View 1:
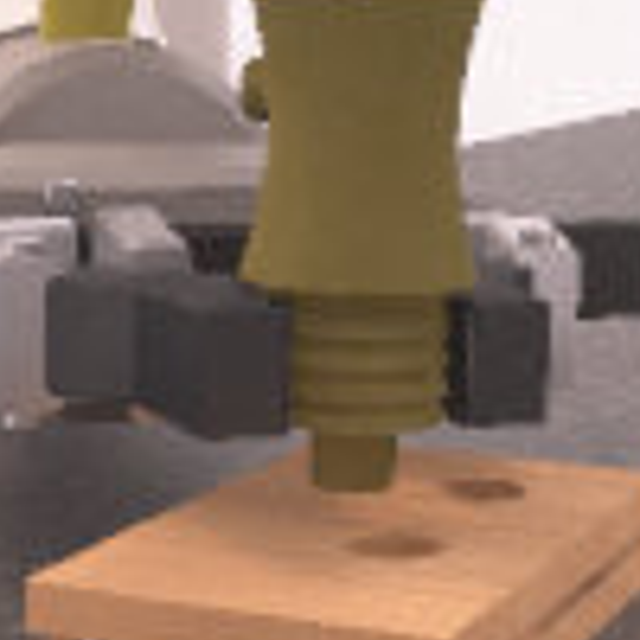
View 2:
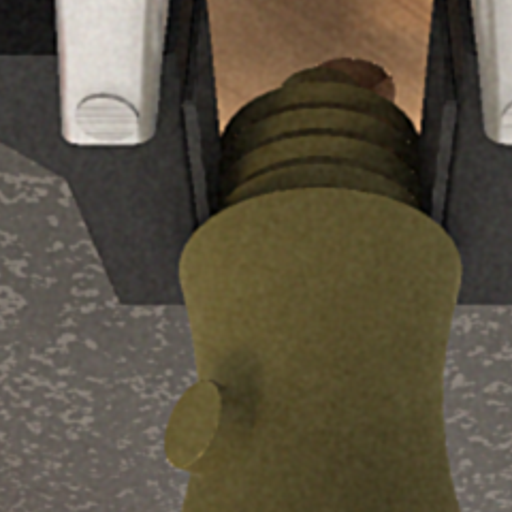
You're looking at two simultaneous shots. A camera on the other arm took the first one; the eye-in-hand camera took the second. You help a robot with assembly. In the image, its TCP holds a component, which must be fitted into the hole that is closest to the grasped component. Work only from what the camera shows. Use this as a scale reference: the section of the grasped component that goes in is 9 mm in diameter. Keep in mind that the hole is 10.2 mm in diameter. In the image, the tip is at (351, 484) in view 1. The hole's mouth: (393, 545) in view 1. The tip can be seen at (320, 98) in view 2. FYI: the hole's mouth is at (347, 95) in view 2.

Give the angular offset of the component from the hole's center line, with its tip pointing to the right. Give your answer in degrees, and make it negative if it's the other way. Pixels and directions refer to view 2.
-1

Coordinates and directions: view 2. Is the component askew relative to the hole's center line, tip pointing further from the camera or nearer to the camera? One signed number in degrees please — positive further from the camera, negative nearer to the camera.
0

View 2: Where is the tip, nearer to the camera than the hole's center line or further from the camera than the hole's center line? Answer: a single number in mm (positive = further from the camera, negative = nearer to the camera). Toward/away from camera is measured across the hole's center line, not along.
-5.1

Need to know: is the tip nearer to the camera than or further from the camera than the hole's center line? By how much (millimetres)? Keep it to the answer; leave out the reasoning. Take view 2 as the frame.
5.1 mm nearer
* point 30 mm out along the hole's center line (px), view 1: (400, 259)
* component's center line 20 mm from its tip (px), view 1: (358, 296)
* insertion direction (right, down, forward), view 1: [-0.02, 0.98, 0.20]
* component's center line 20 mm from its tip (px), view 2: (320, 260)
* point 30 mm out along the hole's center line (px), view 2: (348, 333)
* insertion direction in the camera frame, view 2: [0.01, -0.79, 0.61]
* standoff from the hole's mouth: 5.5 mm
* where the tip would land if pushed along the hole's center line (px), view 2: (320, 59)
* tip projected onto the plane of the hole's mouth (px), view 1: (350, 535)

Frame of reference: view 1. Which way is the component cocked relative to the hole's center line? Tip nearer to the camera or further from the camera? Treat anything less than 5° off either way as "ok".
ok
